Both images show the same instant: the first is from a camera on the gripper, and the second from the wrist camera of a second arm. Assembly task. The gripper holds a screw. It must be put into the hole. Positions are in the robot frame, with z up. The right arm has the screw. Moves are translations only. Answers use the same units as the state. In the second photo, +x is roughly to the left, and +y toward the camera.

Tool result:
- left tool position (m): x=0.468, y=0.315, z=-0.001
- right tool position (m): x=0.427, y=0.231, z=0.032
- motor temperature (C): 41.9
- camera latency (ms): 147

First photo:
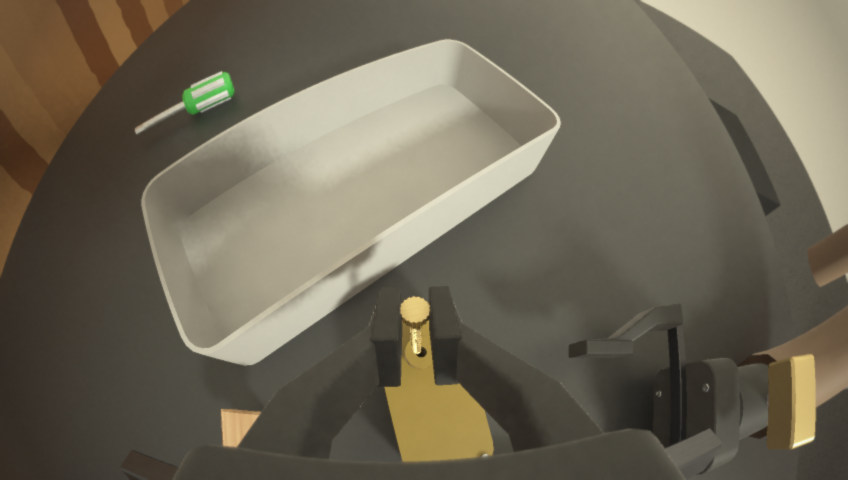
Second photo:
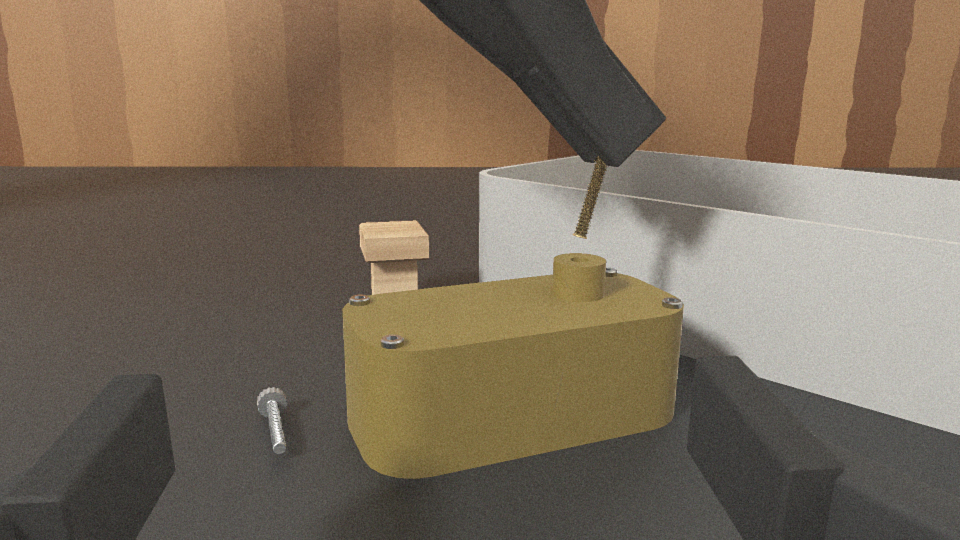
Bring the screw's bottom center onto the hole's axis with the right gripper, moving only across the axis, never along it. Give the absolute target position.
x=0.427, y=0.233, z=0.032
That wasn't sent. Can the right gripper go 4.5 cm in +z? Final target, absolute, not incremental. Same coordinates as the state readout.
x=0.427, y=0.231, z=0.077
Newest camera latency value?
147 ms
